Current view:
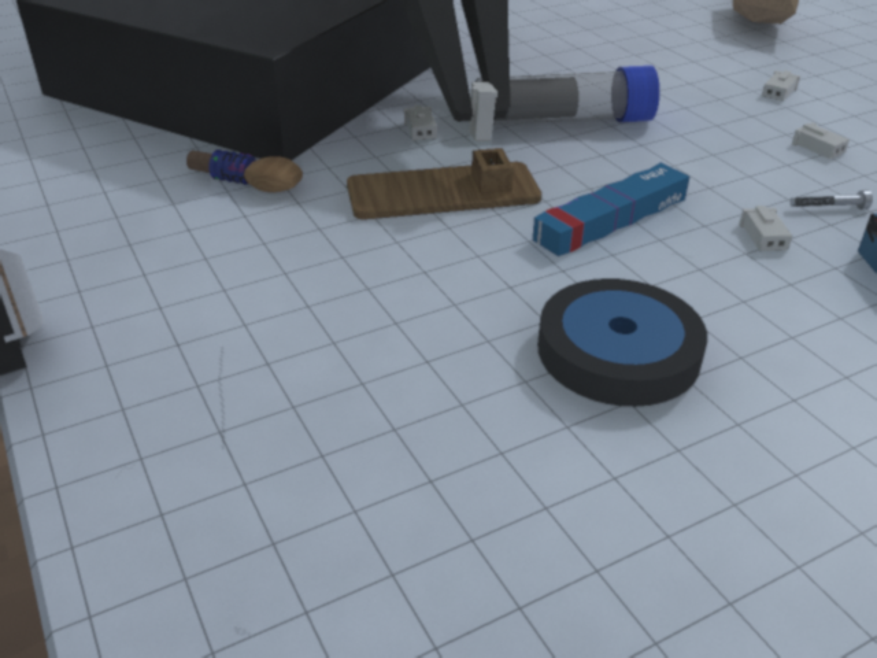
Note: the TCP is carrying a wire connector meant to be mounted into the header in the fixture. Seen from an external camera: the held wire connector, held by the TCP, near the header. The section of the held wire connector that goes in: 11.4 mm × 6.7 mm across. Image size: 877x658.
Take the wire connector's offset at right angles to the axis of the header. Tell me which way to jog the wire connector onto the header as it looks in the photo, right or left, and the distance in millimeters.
Right, 5 millimeters
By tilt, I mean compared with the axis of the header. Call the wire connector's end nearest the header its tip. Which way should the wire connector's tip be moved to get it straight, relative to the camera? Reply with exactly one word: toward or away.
away
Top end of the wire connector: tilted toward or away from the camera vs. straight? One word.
away
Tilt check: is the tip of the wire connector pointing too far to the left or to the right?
left
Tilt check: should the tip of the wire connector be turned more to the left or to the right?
right
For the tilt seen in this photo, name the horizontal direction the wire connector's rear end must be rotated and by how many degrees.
Left, 3°
